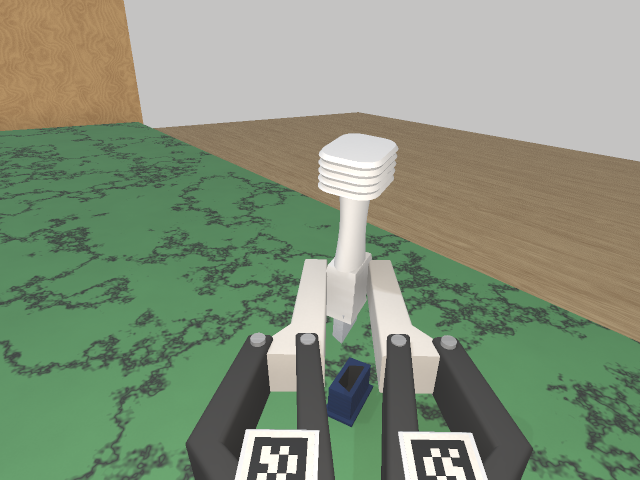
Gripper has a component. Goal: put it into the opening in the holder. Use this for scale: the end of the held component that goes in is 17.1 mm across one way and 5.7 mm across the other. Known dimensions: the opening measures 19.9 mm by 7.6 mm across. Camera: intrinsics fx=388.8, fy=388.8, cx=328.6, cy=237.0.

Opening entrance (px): [350, 376]
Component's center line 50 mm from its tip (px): [351, 239]
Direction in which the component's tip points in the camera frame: [-0.04, 0.84, 0.54]
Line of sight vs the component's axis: 44 deg
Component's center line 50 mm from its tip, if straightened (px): [350, 231]
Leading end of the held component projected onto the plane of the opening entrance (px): [340, 382]

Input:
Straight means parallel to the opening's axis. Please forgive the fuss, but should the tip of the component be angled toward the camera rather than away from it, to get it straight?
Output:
Yes

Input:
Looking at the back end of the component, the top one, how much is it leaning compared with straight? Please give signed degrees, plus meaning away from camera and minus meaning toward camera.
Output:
-8°

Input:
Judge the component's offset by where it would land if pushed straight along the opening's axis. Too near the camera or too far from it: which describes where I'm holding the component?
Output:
Too near the camera.

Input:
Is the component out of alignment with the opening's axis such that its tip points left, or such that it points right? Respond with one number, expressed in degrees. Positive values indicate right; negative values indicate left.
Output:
-1
